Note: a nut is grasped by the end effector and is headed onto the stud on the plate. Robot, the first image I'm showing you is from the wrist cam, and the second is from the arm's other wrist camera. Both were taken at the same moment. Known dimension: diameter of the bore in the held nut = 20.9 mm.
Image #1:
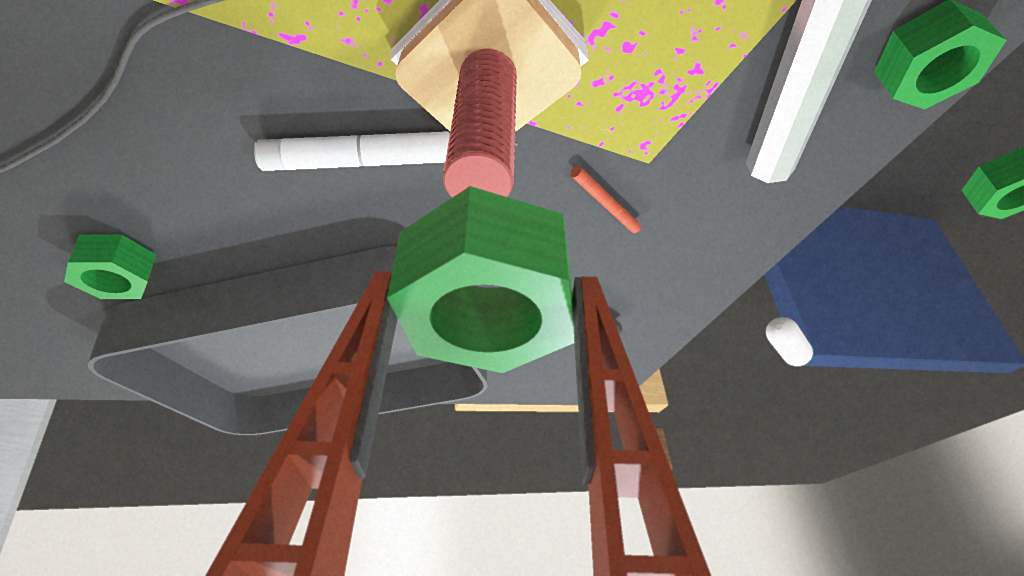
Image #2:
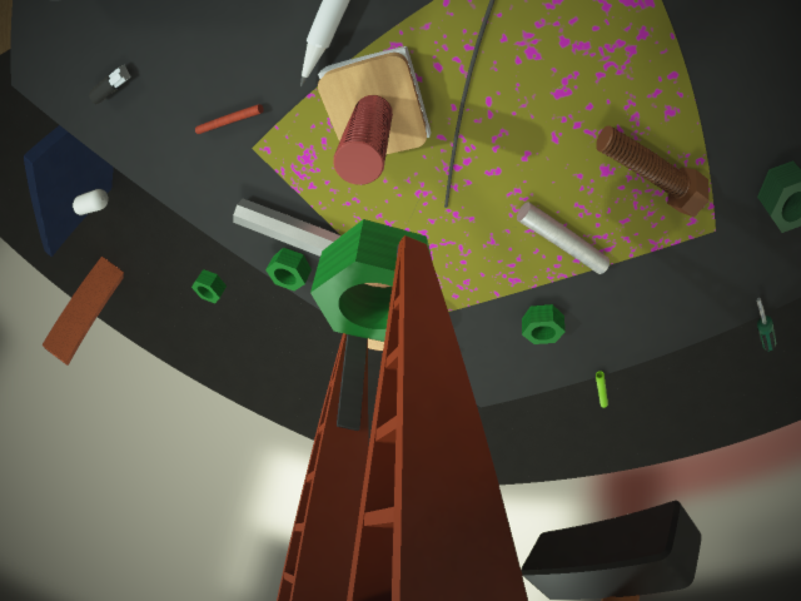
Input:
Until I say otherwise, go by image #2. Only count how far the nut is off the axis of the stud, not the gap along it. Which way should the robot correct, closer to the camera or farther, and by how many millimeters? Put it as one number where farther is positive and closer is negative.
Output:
-9.5 mm

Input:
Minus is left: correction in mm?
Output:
-13.6 mm

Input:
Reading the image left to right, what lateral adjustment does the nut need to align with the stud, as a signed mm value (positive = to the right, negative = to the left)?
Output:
-13.6 mm

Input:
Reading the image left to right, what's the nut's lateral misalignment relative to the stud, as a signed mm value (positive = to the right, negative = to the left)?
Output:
+13.6 mm
